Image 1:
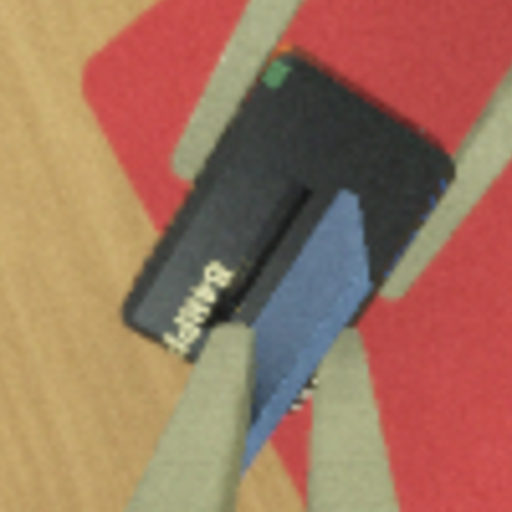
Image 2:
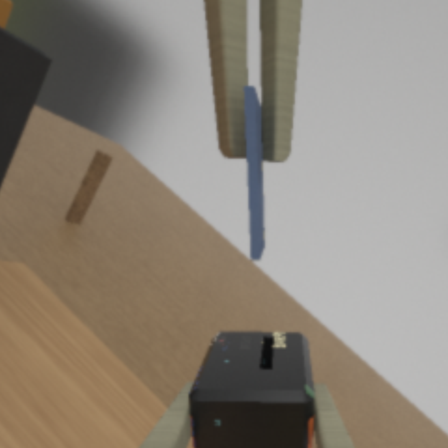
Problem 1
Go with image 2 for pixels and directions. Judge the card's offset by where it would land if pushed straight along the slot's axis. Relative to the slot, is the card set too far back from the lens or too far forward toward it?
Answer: Too far forward toward the lens, 7.9 mm.

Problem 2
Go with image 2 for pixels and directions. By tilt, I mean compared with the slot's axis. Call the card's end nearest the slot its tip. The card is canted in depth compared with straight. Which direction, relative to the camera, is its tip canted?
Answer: Toward the camera

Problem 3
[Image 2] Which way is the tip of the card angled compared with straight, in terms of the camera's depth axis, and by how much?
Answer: Toward the camera, 2°

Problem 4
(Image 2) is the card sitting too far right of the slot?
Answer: no
